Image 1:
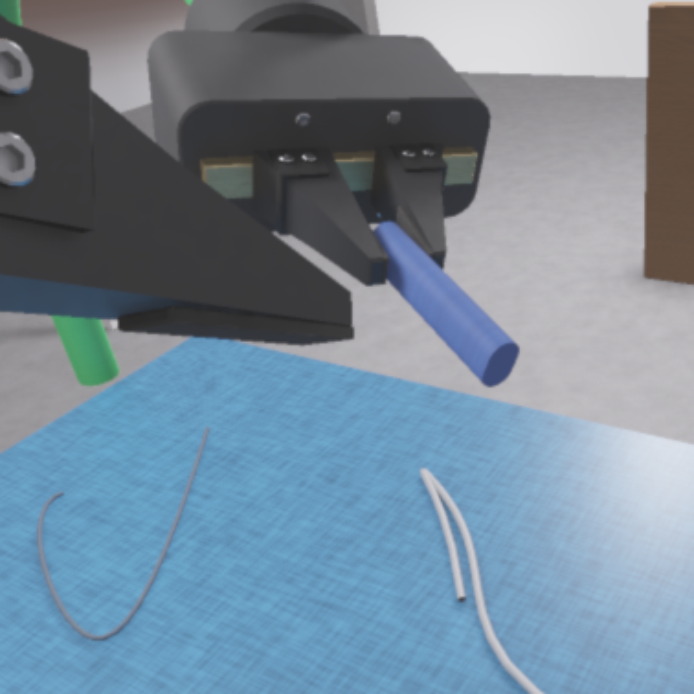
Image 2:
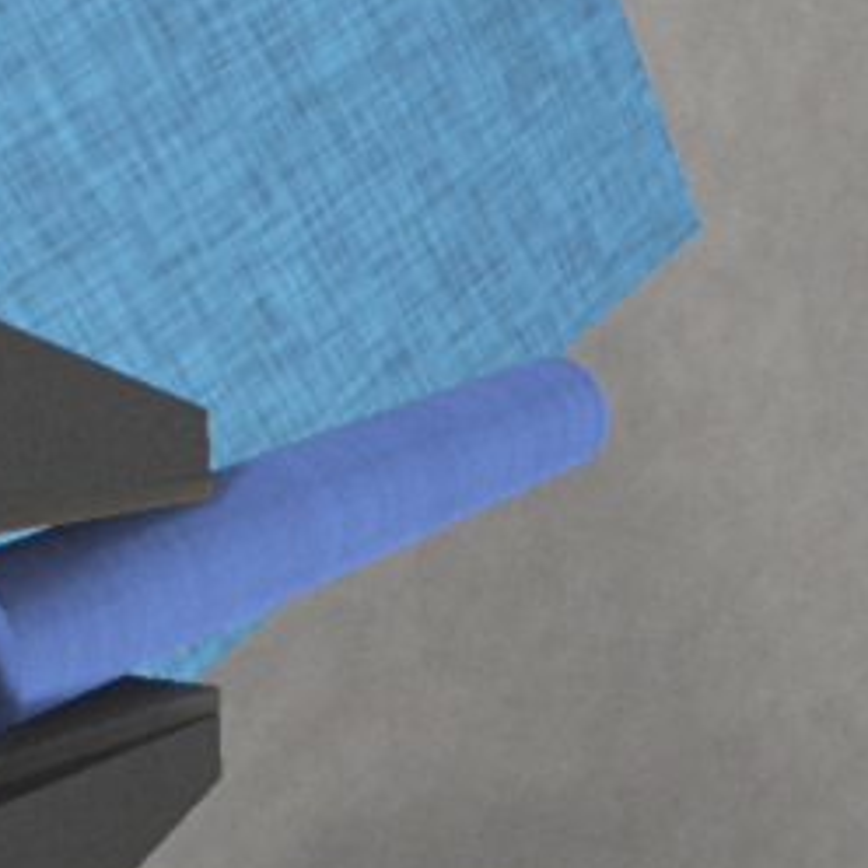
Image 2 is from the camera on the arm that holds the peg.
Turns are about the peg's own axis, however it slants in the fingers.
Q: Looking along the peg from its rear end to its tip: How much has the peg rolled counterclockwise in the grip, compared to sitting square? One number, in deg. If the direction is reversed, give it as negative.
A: 13

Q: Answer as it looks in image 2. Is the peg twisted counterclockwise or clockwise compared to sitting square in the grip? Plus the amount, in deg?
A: 13° counterclockwise

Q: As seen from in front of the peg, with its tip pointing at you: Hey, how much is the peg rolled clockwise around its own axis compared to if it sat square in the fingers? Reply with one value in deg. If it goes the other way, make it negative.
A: 13

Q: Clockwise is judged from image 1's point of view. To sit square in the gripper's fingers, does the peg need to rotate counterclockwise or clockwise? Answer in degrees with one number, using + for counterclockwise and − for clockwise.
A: 13
